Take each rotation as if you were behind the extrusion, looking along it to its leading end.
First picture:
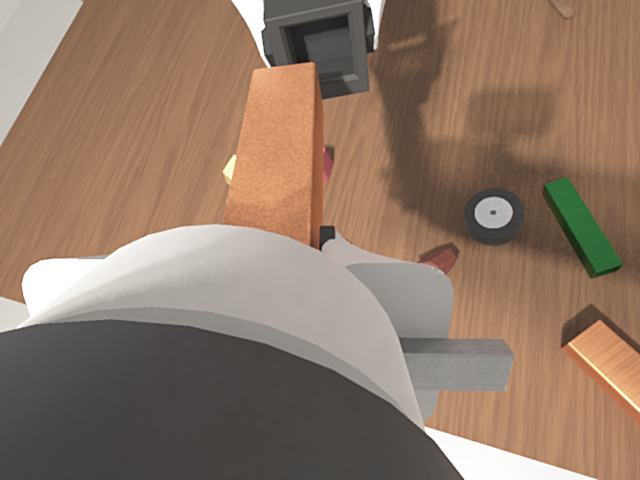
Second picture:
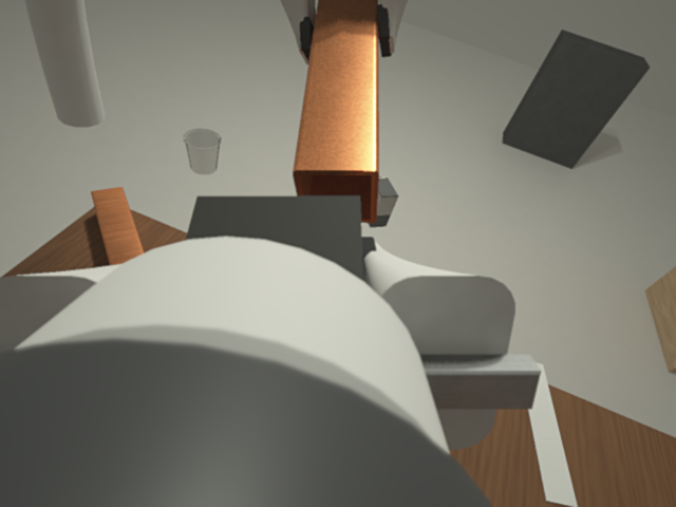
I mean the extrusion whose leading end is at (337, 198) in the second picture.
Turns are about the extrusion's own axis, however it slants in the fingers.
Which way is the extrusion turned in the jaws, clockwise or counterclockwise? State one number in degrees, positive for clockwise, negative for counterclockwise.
-8
